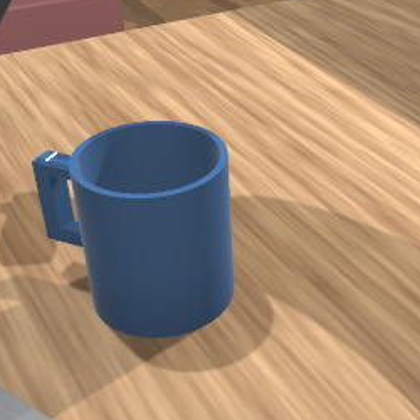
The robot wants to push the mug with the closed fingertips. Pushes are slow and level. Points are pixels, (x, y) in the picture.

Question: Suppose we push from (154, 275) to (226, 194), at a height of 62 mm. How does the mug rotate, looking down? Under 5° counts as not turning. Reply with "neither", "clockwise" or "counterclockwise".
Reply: counterclockwise
